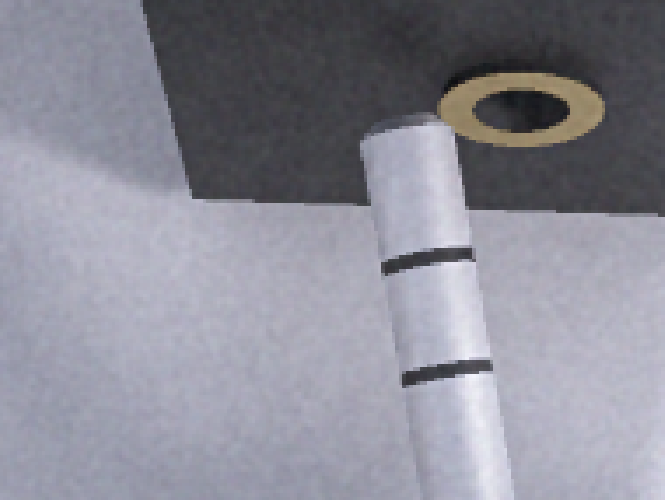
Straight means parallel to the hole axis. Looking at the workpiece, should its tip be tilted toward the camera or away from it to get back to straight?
away

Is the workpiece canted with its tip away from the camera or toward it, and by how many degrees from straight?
Tip toward the camera, 13.4°

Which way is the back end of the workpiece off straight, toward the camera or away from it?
Away from the camera, by 13.4°.

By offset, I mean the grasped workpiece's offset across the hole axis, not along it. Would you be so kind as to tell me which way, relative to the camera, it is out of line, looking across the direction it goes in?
Toward the camera

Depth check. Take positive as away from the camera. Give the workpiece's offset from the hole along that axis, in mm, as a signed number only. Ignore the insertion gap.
-2

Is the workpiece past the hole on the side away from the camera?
No

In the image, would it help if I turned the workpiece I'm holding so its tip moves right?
Yes

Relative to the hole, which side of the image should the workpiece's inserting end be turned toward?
Right

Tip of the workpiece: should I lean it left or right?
Right.

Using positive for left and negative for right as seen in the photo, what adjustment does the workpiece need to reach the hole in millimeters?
-8 mm

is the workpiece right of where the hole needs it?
no
